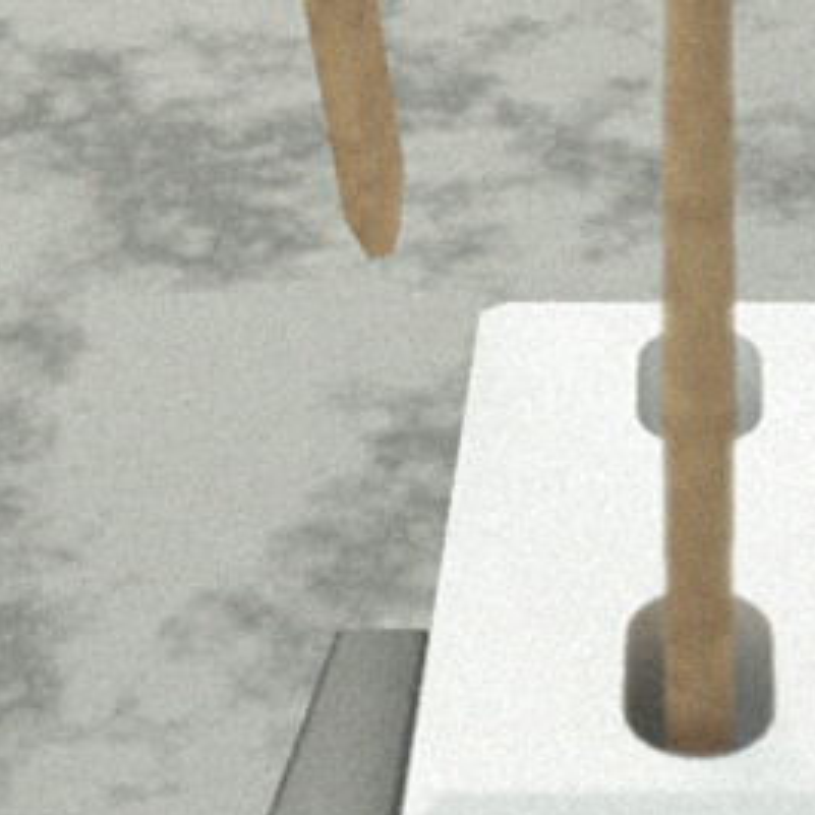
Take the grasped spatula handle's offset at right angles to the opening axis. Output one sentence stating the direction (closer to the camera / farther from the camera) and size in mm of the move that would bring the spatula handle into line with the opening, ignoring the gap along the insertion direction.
Move it 21.9 mm closer to the camera.
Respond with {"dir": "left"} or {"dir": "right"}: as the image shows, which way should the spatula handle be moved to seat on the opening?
{"dir": "right"}
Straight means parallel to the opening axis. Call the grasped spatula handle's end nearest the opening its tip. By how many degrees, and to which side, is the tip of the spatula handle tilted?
2° to the right
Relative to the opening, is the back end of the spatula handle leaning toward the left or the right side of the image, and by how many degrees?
Toward the left side, 2 degrees
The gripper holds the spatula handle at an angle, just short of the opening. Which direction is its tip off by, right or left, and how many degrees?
Right, 2 degrees
